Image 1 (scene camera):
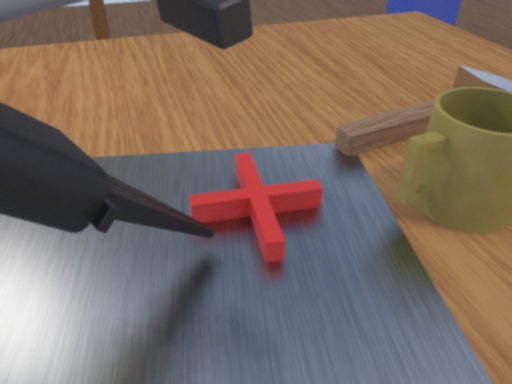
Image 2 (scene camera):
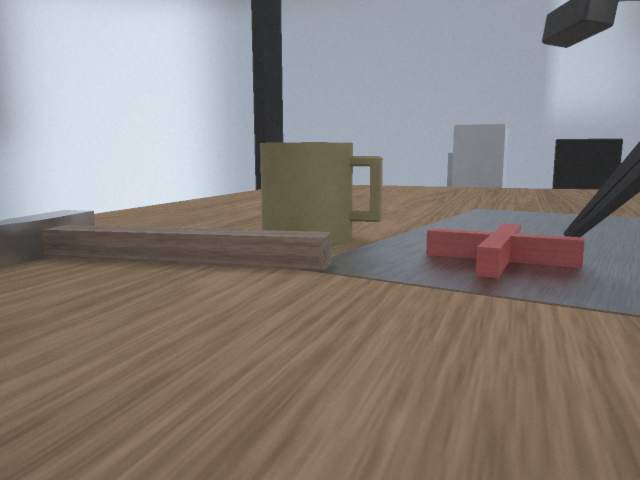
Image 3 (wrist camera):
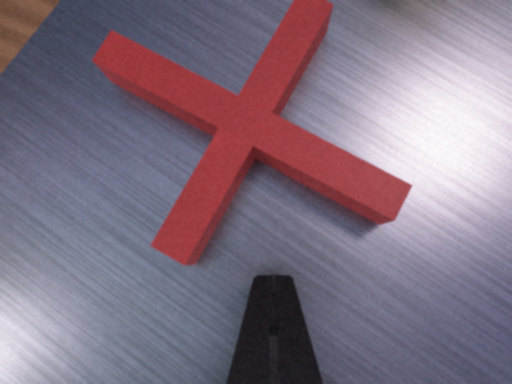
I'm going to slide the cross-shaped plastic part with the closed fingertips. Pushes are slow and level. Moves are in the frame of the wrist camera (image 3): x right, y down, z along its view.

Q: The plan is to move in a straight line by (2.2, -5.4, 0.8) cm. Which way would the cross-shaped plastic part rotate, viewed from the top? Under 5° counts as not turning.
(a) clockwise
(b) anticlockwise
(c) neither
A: b

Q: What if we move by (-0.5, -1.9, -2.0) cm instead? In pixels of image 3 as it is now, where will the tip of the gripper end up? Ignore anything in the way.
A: (257, 230)

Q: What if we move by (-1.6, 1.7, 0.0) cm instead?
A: (228, 326)

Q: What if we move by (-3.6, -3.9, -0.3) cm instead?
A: (169, 169)

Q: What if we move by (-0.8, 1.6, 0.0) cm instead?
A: (250, 323)
